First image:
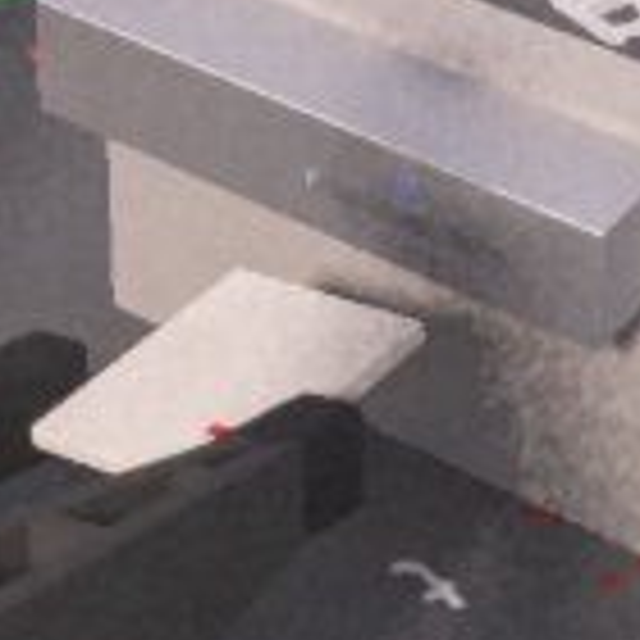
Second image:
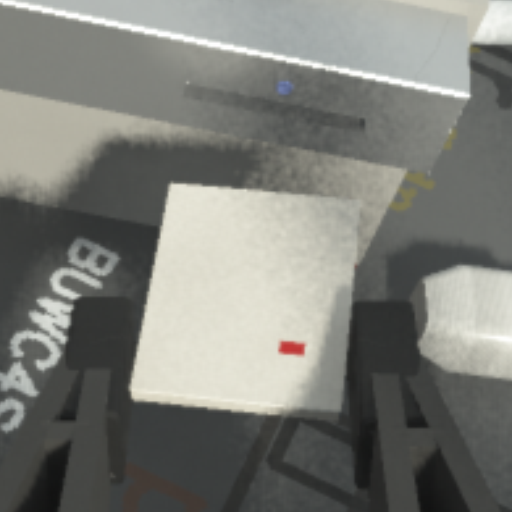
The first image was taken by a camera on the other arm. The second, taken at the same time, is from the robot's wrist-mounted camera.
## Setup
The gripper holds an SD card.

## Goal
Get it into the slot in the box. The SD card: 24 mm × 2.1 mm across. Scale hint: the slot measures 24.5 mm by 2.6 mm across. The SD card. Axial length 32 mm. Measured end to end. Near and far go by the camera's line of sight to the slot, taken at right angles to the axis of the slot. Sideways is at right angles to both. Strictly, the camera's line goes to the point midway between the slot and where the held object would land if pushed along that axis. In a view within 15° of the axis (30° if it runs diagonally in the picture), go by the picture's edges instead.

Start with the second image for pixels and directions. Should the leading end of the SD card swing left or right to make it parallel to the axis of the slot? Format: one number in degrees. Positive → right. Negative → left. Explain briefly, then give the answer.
Leading end at (264, 195)
30 mm back along its center line: (236, 391)
If it were straight, that would be at (251, 395)
The difference has a component of 15.3 px left
At about 8.76 px/mm, that's 15.3 / 8.76 = 1.7 mm
Its rear end leans asin(1.7 / 30) = 3° that way, so its leading end points right
Answer: -3

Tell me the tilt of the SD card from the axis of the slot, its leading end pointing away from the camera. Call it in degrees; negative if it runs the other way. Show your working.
If it were straight, the SD card would be seen about 49° from end-on
It's seen about 48° from end-on
Its rear end leans 49 - 48 = 1° towards the camera, so its leading end points away from the camera
Answer: 1

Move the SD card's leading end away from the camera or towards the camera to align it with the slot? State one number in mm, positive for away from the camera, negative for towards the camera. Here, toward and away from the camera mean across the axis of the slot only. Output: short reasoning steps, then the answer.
The second image: leading end at (264, 195), slot at (276, 108)
The first image: leading end at (330, 302), slot at (403, 219)
Let g be the gap along the axis, d the offset away from the second image's camera, and s the offset to the right in the second image
s ≈ -0.7 mm
In the second image it looks 10.9 mm out along the axis: 0.72 g + 0.7 d = 10.9
In the first image it looks 1.1 mm across the axis (down is positive): 0.71 d + 0.7 s = 1.1
Solving: g = 13.0 mm, d = 2.2 mm
Answer: -2.2

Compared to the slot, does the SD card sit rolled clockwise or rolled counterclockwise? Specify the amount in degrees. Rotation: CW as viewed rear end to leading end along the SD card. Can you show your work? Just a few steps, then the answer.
Across its leading end, its midline runs from (170, 187) to (360, 204)
Matched to the slot, that would run from (172, 173) to (356, 217)
So it's rolled about 13° counterclockwise
Answer: 13° counterclockwise
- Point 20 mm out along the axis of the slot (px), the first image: (292, 321)
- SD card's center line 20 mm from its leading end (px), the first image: (203, 404)
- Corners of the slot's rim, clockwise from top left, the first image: (305, 167), (506, 253), (505, 273), (305, 186)
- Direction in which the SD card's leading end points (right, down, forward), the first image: [0.66, -0.42, 0.63]
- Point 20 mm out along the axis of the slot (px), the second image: (268, 227)
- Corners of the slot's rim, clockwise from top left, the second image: (186, 83), (370, 120), (364, 133), (182, 97)
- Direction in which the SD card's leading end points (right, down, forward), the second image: [0.15, -0.82, 0.56]
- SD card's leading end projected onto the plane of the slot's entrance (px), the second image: (270, 120)
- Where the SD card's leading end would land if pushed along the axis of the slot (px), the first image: (401, 236)

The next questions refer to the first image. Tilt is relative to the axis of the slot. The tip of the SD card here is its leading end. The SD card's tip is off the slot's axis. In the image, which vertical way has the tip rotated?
Down

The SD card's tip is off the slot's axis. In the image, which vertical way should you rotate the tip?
Up
